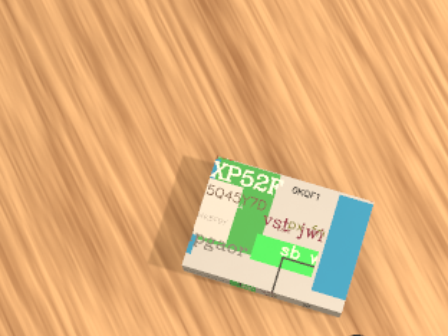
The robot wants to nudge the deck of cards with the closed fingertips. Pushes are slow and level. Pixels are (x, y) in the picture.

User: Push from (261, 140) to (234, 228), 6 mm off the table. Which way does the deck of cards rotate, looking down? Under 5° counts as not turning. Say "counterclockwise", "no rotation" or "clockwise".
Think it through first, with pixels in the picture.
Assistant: In the picture, it goes mostly down.
The center of mass is at (278, 236).
The push's line passes left of the center of mass.
Pushing down, left of the center of mass, turns it counterclockwise.
Answer: counterclockwise
